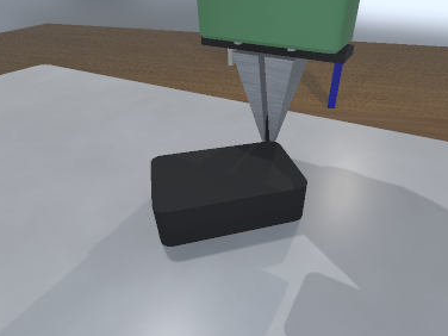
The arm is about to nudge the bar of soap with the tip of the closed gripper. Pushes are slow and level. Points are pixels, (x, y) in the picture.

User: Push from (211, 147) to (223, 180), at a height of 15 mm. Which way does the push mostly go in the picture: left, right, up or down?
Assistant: down

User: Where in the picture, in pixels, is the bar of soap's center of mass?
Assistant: (226, 187)

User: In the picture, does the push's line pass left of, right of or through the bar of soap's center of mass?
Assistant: Through it

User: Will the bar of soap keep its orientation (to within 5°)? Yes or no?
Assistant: Yes
